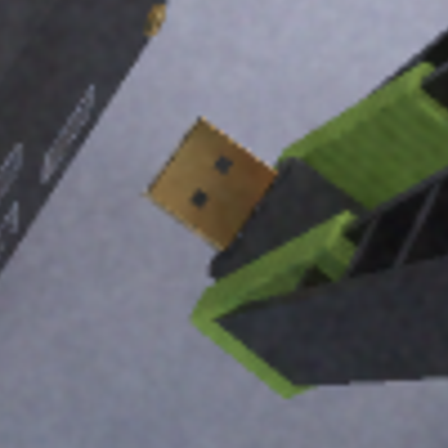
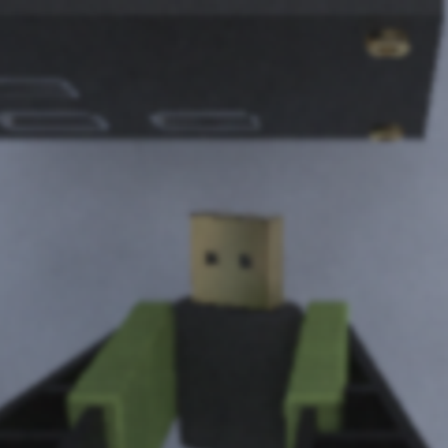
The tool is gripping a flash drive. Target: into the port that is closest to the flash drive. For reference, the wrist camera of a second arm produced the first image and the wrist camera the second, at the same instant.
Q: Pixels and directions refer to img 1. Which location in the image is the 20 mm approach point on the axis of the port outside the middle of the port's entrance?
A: (213, 201)
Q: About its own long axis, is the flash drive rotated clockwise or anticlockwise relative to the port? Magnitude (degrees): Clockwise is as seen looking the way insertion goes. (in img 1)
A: 22 degrees anticlockwise
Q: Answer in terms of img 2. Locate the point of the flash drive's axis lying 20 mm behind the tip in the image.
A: (239, 360)
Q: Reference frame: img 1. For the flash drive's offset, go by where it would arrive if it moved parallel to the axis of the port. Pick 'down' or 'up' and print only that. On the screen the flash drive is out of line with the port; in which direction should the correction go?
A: down
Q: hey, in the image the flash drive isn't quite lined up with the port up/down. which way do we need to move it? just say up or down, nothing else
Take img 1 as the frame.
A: down
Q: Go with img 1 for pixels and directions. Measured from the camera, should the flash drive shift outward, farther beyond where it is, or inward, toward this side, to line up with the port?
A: Inward
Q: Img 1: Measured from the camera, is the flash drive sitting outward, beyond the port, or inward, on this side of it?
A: Outward
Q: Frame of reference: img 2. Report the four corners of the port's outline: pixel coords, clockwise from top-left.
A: (154, 115), (250, 115), (255, 127), (163, 127)
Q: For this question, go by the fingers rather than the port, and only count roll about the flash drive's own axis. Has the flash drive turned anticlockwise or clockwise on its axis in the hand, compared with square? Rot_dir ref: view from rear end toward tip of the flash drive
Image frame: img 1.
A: Anticlockwise
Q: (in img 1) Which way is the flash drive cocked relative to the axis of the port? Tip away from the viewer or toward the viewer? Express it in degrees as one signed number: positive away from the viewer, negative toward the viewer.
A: -17
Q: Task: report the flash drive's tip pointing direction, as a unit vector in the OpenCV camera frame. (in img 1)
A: [-0.80, -0.59, 0.08]
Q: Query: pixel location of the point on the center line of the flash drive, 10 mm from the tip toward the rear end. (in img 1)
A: (235, 203)
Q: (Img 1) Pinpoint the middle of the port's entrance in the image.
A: (68, 133)
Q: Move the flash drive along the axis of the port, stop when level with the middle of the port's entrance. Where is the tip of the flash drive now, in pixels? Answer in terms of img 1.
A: (83, 115)
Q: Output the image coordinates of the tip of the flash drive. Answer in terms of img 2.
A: (236, 214)
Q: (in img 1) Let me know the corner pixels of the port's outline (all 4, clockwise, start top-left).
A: (92, 86), (90, 109), (44, 180), (46, 157)
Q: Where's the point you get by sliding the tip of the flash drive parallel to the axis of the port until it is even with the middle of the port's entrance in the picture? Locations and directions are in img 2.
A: (238, 124)
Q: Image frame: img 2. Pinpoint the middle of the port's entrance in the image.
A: (206, 121)
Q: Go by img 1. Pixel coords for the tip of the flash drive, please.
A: (170, 155)
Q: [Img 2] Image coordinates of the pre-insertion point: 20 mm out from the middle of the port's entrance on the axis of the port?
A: (202, 271)
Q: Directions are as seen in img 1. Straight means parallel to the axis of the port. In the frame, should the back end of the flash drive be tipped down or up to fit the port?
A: up
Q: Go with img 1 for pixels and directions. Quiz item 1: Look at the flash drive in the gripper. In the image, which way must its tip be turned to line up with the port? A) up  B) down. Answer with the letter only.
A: B
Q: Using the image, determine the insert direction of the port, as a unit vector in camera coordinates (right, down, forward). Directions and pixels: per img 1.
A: [-0.86, -0.38, 0.35]
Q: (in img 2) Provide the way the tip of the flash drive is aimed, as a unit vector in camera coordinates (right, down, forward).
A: [0.02, -0.98, -0.22]
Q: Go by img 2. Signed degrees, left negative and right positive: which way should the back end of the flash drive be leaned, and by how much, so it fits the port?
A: -2°
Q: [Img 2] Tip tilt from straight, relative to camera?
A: 20° toward the camera.
